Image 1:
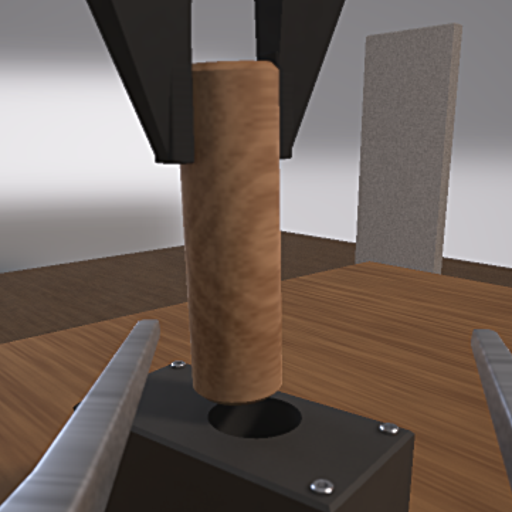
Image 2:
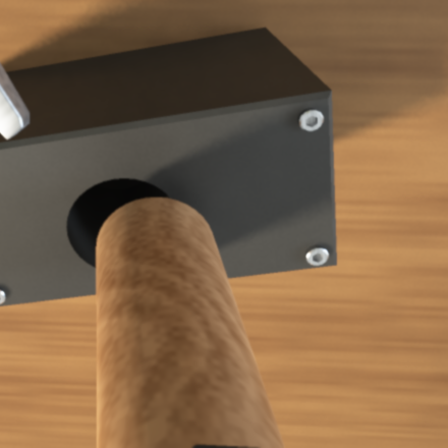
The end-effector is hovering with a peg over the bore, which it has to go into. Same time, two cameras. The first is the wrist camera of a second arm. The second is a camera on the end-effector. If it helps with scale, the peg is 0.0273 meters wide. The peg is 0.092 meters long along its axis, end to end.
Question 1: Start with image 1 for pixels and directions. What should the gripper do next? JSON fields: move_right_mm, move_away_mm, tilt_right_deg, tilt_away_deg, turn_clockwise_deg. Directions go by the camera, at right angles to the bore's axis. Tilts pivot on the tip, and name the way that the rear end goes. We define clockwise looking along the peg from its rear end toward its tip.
{"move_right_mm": 5.1, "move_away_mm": -4.5, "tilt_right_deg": 2, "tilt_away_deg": 2, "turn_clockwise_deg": 0}
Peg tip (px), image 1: (237,387)
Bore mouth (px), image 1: (254,415)
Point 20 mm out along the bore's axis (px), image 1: (254,353)
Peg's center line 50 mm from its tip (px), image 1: (231,226)
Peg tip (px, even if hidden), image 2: (154,243)
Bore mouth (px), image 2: (123,227)
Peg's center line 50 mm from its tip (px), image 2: (185,434)
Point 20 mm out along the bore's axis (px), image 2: (128,283)
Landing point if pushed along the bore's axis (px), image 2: (151,225)
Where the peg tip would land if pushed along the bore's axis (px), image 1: (237,409)
